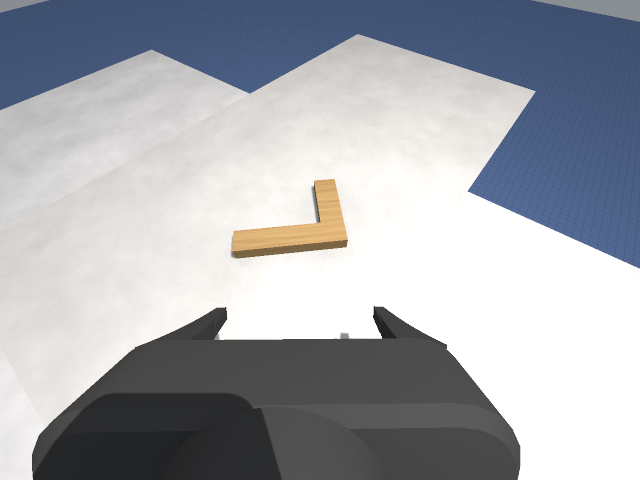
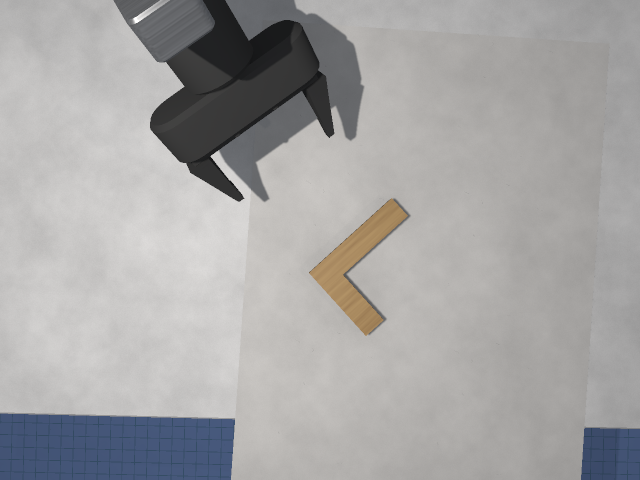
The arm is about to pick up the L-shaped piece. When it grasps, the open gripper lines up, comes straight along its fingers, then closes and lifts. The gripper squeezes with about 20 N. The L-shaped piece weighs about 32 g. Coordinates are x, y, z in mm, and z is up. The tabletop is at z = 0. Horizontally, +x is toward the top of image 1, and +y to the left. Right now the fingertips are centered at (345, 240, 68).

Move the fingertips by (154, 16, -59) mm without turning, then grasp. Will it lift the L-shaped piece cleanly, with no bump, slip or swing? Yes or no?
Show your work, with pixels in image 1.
Open fingertips: (254, 192) and (334, 192)
Their height above the table: 8 mm
Way in: a finger hits the L-shaped piece at (335, 196).
Answer: No

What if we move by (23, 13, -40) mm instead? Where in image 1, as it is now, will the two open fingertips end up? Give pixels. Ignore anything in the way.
(230, 300) and (344, 299)

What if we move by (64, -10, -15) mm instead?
(260, 237) and (373, 237)

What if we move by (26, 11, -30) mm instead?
(230, 291) and (348, 290)

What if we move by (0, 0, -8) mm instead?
(230, 316) and (371, 315)

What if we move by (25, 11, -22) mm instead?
(226, 288) and (348, 288)

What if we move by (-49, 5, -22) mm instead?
(213, 410) and (368, 408)

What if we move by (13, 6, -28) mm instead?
(233, 306) and (356, 306)

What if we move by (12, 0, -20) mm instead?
(238, 304) and (366, 304)
